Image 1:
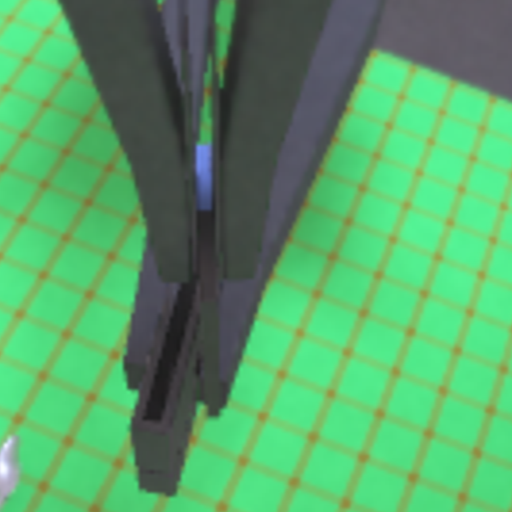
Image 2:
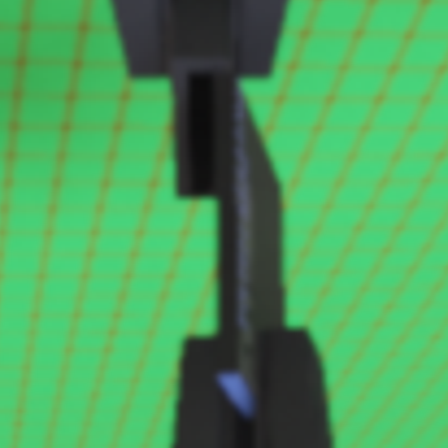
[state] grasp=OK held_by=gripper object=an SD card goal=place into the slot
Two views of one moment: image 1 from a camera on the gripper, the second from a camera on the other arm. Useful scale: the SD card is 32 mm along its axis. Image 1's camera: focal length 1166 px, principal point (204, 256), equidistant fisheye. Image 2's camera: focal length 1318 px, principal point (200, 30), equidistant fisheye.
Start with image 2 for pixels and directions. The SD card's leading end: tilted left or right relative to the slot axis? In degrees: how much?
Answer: 0.4° right
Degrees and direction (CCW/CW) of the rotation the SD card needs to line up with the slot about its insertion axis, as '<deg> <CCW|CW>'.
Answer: 14.1 CW
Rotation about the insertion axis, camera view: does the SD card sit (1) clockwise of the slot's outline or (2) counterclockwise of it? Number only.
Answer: 2
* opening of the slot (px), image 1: (171, 348)
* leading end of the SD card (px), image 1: (210, 344)
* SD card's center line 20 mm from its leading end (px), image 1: (207, 271)
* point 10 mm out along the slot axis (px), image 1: (168, 312)
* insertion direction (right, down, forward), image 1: [0.01, 0.57, 0.82]
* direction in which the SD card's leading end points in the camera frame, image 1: [0.02, 0.55, 0.83]
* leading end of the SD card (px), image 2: (251, 133)
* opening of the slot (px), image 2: (200, 138)
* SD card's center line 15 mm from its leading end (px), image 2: (253, 259)
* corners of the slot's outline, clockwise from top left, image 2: (186, 71), (213, 71), (211, 195), (188, 195)
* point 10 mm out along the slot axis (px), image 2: (200, 219)
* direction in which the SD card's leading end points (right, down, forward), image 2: [0.01, -0.81, 0.59]
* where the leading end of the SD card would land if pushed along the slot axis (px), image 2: (251, 130)
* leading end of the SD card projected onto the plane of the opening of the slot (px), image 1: (210, 345)
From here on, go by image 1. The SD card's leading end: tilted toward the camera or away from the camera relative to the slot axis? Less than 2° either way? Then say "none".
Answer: none
